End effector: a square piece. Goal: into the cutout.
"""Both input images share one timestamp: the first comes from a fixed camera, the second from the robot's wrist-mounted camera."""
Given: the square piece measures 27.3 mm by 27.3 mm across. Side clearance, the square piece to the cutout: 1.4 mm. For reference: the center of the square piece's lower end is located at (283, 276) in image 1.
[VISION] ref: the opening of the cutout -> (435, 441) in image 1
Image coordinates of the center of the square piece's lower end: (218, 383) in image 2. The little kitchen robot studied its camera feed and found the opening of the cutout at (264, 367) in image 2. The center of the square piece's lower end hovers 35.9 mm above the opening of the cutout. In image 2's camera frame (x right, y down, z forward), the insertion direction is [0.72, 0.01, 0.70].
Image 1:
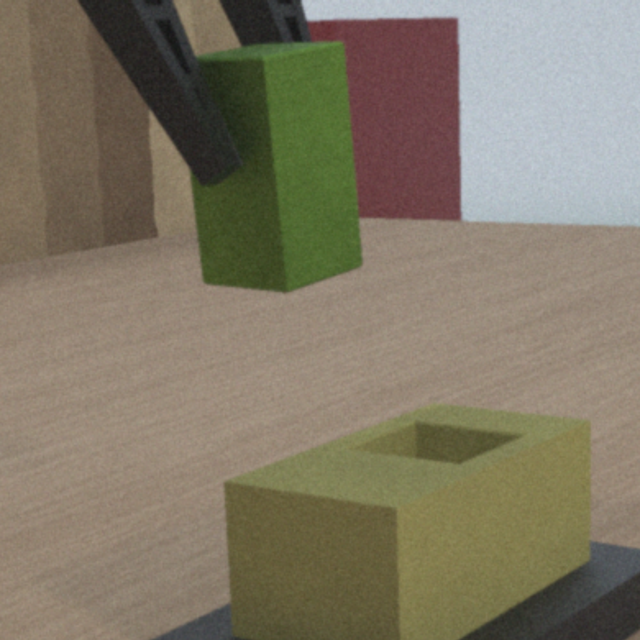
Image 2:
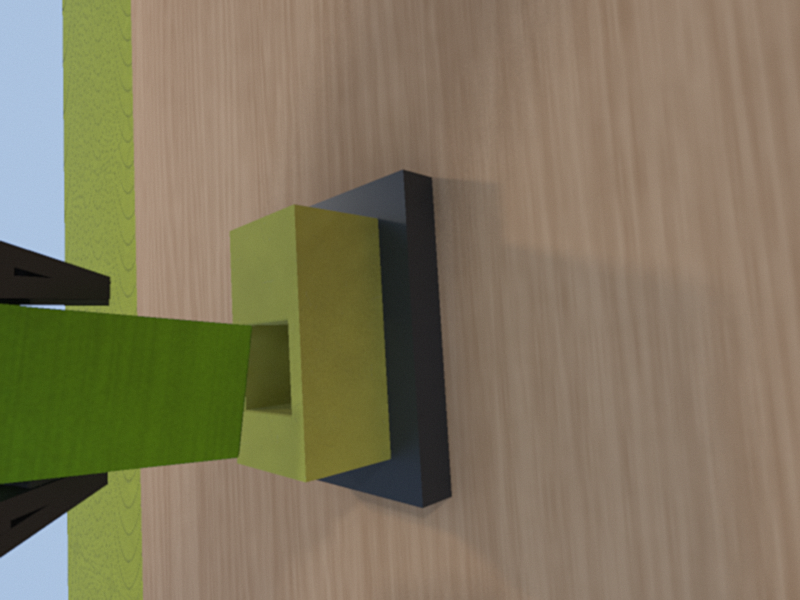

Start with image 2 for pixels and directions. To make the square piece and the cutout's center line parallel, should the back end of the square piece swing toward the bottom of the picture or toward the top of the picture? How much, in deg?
Down, 6 degrees

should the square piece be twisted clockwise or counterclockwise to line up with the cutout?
counterclockwise

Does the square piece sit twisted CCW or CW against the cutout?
It sits twisted 6° CW.

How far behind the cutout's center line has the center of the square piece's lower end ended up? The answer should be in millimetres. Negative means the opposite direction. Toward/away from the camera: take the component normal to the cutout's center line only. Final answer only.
-42.5

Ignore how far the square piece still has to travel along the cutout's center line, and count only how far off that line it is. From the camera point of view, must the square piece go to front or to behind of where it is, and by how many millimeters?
To behind, 42.5 mm
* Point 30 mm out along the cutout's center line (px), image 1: (433, 311)
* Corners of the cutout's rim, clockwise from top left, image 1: (345, 448), (415, 421), (525, 434), (458, 463)
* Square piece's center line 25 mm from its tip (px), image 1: (272, 171)
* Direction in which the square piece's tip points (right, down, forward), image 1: [0.10, 0.93, 0.34]
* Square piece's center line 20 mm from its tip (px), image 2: (122, 383)
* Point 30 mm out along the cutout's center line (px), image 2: (173, 375)
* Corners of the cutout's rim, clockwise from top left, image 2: (241, 325), (287, 319), (291, 415), (244, 410)
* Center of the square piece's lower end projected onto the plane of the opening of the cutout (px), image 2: (343, 370)
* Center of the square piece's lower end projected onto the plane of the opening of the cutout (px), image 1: (289, 421)

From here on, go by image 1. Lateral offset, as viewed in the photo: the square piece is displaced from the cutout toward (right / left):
Left

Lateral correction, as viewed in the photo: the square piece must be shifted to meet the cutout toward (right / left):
Right
